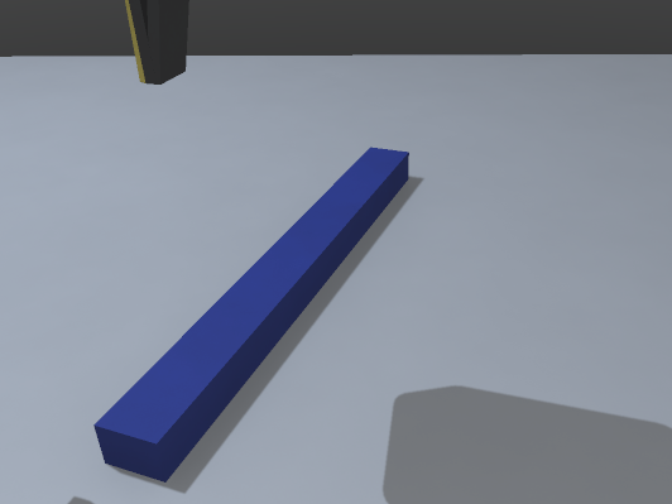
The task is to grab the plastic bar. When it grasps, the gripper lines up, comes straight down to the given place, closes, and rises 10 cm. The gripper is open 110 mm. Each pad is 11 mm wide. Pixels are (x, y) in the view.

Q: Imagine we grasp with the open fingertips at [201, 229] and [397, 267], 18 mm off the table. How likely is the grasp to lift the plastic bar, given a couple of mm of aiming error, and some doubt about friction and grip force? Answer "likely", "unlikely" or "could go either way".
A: could go either way
